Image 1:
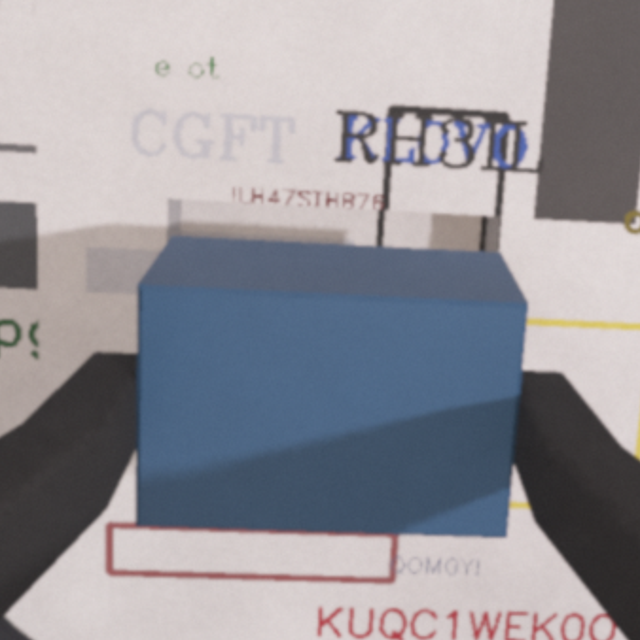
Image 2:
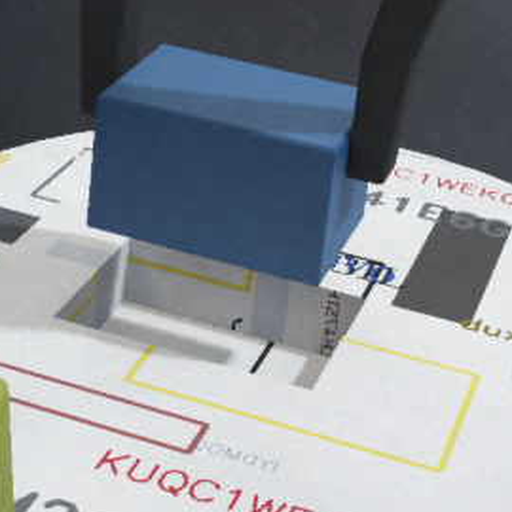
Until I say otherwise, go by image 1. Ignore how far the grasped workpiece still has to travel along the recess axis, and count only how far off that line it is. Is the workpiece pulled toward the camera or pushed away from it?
pulled

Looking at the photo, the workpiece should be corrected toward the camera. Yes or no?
No

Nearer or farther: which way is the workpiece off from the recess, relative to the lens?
Nearer
